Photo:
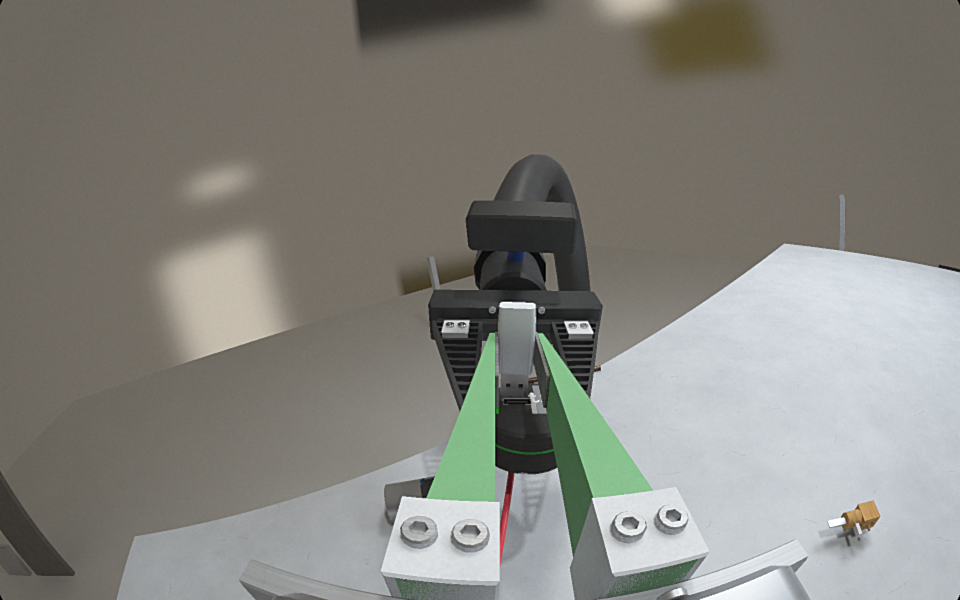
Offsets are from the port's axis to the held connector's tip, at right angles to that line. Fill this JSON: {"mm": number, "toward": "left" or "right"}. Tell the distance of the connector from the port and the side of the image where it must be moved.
{"mm": 2, "toward": "right"}
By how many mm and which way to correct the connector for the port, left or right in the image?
2 mm right
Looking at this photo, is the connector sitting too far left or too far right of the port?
It's sitting too far left.
